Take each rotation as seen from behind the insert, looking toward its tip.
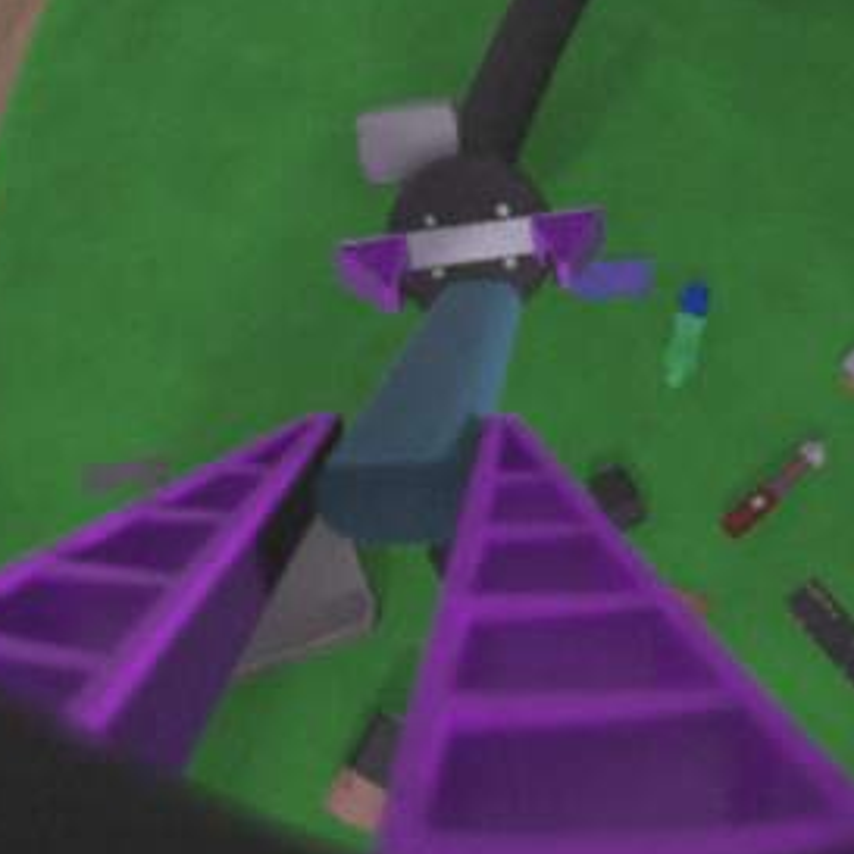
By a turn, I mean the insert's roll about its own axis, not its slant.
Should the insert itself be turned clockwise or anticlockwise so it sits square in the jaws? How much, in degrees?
clockwise, 1°
